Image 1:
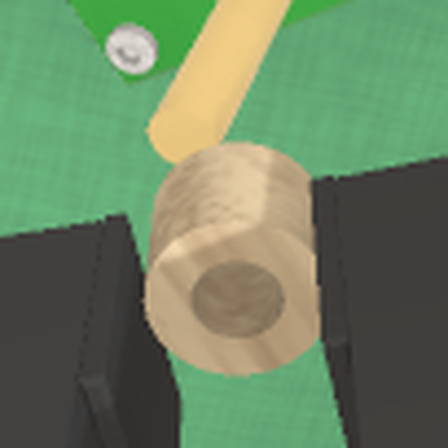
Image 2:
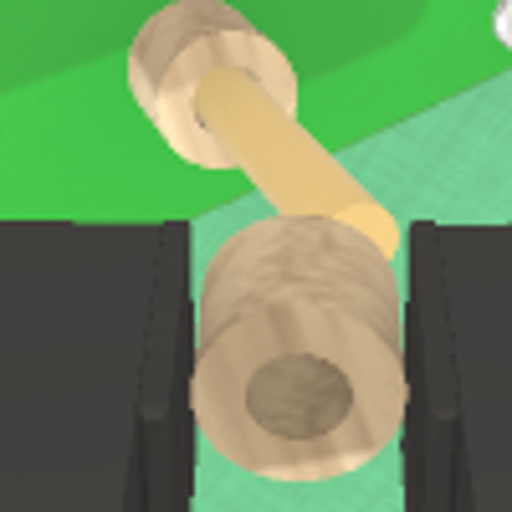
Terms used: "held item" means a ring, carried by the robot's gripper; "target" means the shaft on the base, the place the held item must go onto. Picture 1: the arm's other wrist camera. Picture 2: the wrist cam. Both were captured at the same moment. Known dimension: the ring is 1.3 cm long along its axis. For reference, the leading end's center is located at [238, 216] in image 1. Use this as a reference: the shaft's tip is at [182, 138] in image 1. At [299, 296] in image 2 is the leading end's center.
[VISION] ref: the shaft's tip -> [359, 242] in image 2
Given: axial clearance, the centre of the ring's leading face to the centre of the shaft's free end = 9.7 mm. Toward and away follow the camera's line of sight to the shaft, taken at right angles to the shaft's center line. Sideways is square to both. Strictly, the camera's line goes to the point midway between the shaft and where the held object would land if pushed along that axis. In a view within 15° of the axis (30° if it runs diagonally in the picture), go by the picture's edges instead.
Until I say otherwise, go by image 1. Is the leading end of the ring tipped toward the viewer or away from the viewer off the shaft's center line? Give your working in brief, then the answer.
Leading end at [238, 216]
10 mm back along its center line: [237, 282]
If it were straight, that would be at [200, 298]
The difference has a component of 24.8 px toward the viewer
At about 8.95 px/mm, that's 24.8 / 8.95 = 2.8 mm
Its tail end leans asin(2.8 / 10) = 16° that way, so its leading end points away from the viewer
Answer: Away

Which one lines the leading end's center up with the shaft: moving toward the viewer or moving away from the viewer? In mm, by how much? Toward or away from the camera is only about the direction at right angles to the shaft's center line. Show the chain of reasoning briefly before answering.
Image 1: leading end at [238, 216], shaft at [182, 138]
Image 2: leading end at [299, 296], shaft at [359, 242]
Let g be the gap along the axis, d the offset away from image 1's camera, and s the offset to the right in image 1
s ≈ 7.1 mm
In image 1 it looks 3.5 mm out along the axis: 0.67 g + 0.74 d - 0.03 s = 3.5
In image 2 it looks -5.7 mm across the axis (right is positive): 0.95 d - 0.3 s = -5.7
Solving: g = 9.7 mm, d = -3.8 mm
Answer: 3.8 mm away

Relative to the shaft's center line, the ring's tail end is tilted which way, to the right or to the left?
Right
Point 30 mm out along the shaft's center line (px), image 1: [54, 378]
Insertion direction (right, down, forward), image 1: [0.28, -0.44, 0.86]
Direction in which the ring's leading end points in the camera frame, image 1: [0.00, -0.27, 0.96]
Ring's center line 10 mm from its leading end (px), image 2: [299, 375]
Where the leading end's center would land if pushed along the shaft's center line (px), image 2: [259, 246]
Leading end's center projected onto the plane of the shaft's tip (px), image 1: [270, 145]
